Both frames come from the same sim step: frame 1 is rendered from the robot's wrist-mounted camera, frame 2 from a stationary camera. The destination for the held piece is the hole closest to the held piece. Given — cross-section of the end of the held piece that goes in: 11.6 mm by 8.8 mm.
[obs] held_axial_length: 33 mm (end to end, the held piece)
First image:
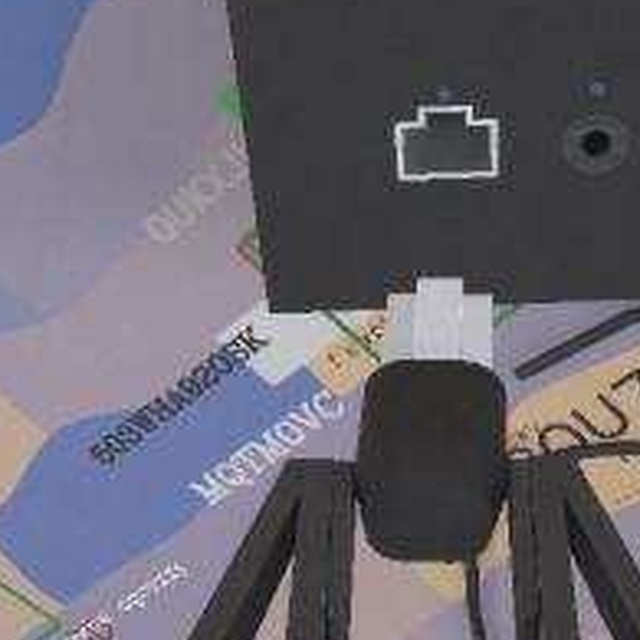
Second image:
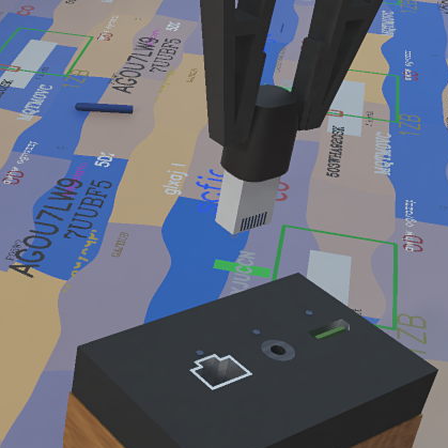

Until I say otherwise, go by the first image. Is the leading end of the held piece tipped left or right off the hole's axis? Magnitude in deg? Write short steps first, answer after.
Leading end at [440, 317]
30 mm back along its center line: [429, 503]
If it were straight, that would be at [444, 500]
The difference has a component of 14.9 px left
At about 10.39 px/mm, that's 14.9 / 10.39 = 1.4 mm
Its rear end leans asin(1.4 / 30) = 3° that way, so its leading end points right
=> Right, 3 degrees
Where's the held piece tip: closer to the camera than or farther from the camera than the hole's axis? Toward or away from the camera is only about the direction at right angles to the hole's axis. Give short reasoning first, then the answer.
The first image: leading end at [440, 317], hole at [446, 149]
The second image: leading end at [242, 222], hole at [221, 372]
Let g be the gap along the axis, d the offset away from the first image's camera, and s the offset to the right in the first image
s ≈ -1.3 mm
In the first image it looks 18.7 mm out along the axis: 0.49 g + 0.87 d + 0.01 s = 18.7
In the second image it looks 35.8 mm out along the axis: 0.8 g - 0.4 d + 0.45 s = 35.8
Solving: g = 43.9 mm, d = -3.2 mm
=> Closer
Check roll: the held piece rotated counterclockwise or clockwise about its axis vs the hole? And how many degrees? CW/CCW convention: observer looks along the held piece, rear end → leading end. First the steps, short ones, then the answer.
Across its leading end, its midline runs from [389, 316] to [491, 318]
Matched to the hole, that would run from [389, 317] to [491, 316]
So it's rolled about 2° clockwise
=> Clockwise, 2 degrees
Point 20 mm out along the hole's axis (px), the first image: [449, 226]
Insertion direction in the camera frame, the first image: [-0.02, -0.59, 0.81]
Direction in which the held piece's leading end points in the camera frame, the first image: [0.02, -0.60, 0.80]
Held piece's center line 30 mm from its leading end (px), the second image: [266, 107]
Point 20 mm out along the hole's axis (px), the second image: [235, 310]
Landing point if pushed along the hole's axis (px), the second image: [209, 366]
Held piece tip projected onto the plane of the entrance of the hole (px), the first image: [437, 129]
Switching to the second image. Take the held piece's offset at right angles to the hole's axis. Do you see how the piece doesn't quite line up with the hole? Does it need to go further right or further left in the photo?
It needs to go further right.
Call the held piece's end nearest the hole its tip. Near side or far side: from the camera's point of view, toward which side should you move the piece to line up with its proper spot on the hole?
Near side
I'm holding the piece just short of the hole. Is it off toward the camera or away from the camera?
It's off away from the camera.
